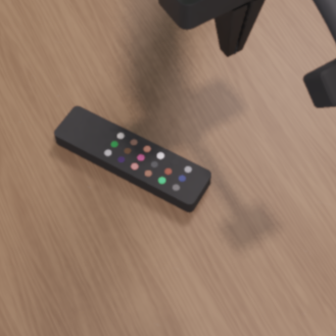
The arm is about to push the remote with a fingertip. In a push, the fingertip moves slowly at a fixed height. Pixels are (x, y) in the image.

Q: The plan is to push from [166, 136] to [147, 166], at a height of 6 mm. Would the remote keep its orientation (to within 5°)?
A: No.
